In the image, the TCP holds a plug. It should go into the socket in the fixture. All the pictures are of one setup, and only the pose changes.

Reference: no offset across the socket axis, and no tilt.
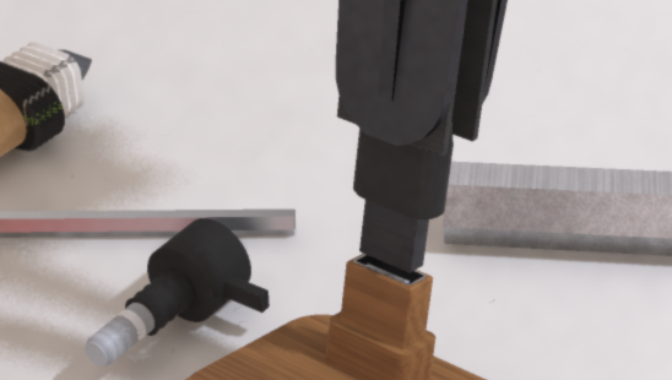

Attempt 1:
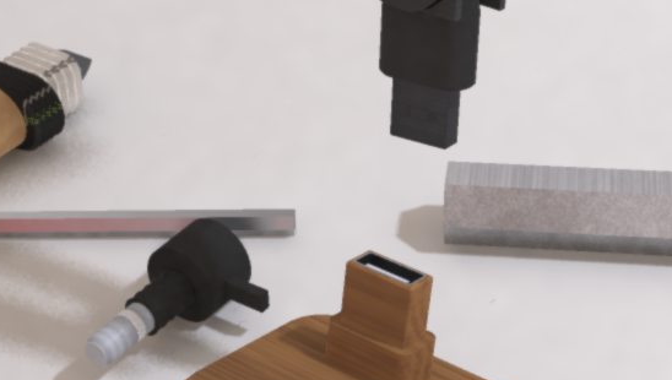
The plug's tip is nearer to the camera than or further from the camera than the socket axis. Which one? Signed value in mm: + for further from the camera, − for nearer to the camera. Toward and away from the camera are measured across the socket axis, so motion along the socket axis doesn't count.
2.2
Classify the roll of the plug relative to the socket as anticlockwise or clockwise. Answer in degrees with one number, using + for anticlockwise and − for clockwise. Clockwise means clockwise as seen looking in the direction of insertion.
3
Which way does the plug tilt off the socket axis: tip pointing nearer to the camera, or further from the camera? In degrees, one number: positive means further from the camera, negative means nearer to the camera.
0

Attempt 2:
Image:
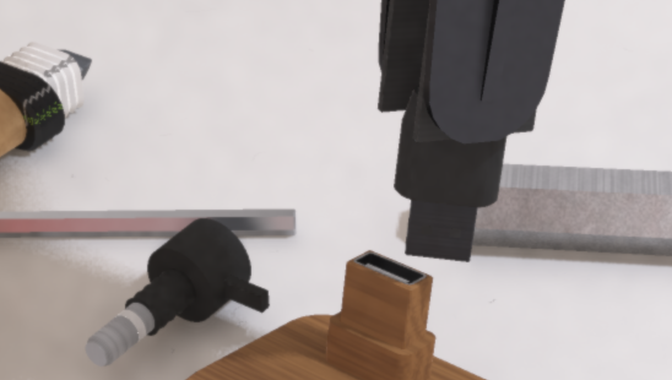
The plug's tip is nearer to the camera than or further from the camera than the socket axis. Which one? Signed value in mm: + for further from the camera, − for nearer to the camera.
-4.3
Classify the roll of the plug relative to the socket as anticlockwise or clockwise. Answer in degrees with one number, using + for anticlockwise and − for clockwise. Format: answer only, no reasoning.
34
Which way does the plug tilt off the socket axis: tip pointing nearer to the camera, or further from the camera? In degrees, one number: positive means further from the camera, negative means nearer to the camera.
0
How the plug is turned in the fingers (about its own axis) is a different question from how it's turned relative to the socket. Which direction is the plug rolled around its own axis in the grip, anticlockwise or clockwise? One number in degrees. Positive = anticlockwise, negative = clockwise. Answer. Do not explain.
-28

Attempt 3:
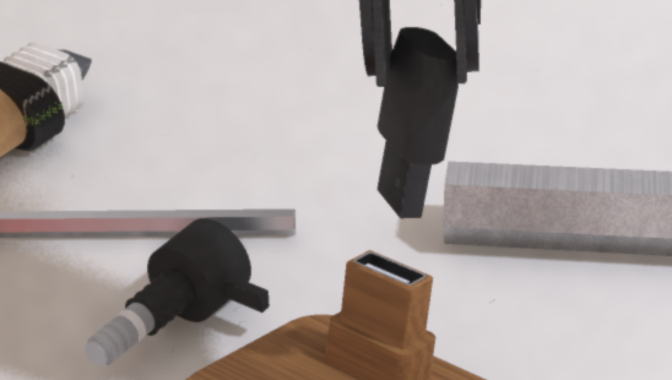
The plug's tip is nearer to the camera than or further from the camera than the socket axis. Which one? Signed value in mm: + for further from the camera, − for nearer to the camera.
-3.4
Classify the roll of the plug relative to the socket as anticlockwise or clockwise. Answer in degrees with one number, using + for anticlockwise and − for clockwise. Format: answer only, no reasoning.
-34
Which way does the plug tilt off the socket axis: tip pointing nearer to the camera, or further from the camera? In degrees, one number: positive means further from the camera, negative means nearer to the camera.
0
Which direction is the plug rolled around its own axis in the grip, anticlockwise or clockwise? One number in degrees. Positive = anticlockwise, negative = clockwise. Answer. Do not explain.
24

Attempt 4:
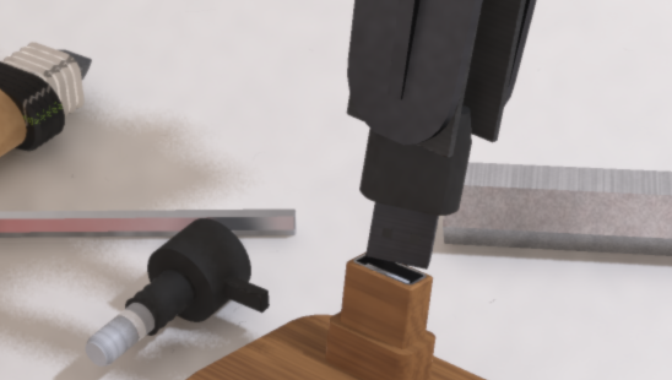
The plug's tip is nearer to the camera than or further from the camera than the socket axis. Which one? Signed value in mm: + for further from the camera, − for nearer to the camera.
0.7
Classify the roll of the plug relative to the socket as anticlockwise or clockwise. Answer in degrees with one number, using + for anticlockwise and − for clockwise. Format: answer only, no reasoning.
26
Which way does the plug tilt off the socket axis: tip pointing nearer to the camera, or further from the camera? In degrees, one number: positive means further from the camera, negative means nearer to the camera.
-2
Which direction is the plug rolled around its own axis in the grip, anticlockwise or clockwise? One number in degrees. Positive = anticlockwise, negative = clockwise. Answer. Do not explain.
29

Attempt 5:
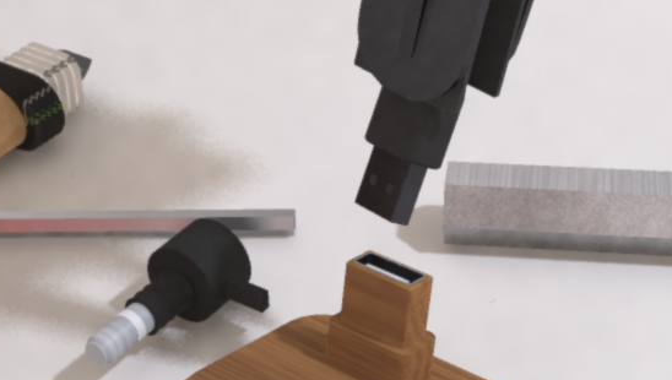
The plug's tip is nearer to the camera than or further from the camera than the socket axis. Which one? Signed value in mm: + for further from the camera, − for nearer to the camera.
3.9
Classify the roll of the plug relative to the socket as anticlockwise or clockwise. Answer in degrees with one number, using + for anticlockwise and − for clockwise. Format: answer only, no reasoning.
-19
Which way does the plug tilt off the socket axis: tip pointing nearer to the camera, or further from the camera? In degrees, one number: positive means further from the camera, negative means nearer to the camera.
-16
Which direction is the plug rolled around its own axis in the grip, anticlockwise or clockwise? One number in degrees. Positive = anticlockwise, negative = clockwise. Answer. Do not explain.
-20

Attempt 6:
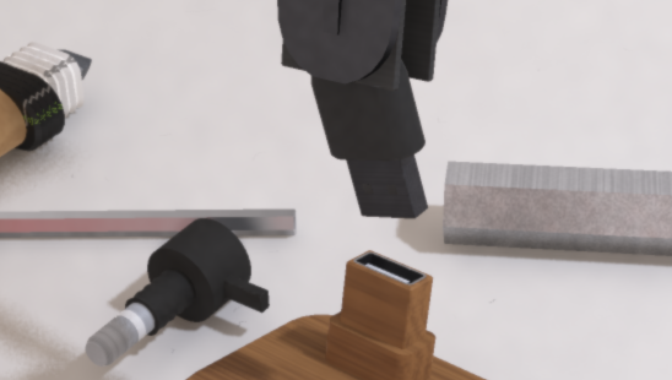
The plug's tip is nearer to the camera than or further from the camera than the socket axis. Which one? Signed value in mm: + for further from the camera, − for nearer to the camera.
-14.8
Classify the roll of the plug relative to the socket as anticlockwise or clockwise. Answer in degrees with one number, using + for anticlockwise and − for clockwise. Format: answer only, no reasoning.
1
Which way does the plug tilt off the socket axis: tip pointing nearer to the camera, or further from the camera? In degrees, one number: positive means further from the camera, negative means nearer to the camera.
-1
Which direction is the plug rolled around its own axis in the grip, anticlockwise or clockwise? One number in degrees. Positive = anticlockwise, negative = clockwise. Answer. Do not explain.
-3

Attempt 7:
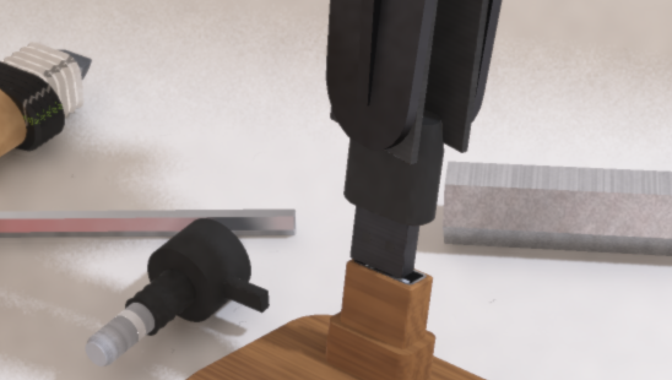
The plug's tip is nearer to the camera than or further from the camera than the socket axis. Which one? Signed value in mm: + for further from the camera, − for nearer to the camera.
0.6
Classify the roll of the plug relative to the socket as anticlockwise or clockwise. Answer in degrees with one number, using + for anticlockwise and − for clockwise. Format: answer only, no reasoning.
1
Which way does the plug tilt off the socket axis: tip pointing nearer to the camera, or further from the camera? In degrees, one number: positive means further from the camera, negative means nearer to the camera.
0
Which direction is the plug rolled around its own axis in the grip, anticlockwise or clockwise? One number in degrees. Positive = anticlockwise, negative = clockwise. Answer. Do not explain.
16
